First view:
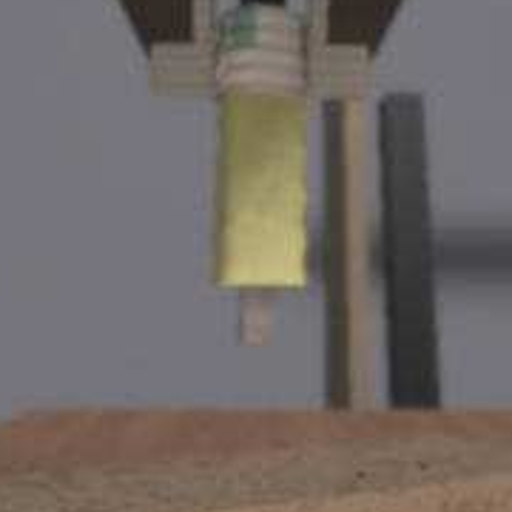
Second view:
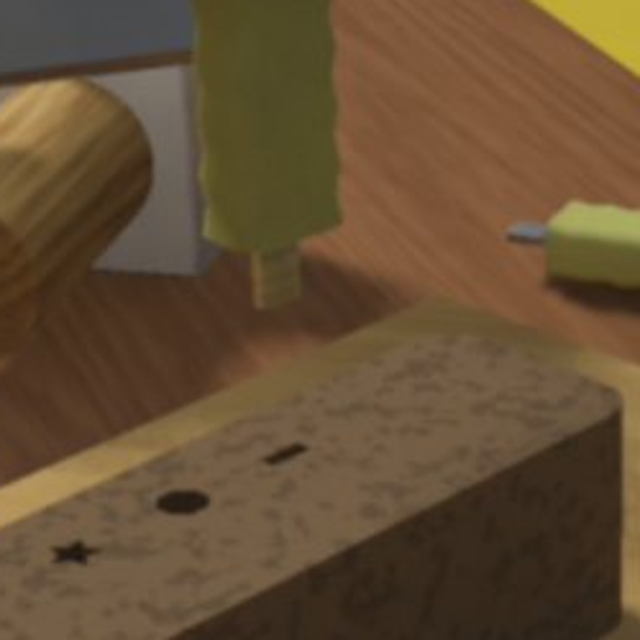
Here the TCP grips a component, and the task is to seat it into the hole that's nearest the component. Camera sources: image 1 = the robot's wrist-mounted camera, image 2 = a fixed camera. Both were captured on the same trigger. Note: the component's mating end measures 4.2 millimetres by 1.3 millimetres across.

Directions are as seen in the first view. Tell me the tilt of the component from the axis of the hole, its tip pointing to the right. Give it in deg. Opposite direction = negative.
0
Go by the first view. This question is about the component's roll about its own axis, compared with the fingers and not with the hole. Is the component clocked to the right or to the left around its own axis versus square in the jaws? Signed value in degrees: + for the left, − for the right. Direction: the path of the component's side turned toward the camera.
-21
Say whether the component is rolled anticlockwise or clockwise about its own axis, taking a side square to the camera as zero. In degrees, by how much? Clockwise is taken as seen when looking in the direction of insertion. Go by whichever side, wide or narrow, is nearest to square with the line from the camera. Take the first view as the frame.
Can't tell exactly from this view: probably between 9° clockwise and 31° anticlockwise. I'd look again from closer, or from another side.
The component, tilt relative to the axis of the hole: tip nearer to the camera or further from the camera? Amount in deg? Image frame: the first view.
0°
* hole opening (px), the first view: x=254, y=484
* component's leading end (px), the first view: x=256, y=345
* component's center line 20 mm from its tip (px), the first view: x=259, y=182
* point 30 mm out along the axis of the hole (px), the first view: x=260, y=221
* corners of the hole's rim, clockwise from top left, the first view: x=232, y=485, x=269, y=481, x=276, y=484, x=239, y=488
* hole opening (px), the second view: x=285, y=454
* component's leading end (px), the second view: x=277, y=301
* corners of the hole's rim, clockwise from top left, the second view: x=258, y=460, x=296, y=442, x=311, y=448, x=273, y=466
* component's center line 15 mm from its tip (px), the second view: x=269, y=141
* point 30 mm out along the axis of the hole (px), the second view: x=267, y=142
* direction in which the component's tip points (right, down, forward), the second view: [0.04, 0.89, 0.46]
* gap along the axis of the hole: 15.0 mm
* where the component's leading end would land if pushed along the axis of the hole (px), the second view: x=286, y=454
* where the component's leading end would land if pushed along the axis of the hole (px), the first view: x=254, y=484
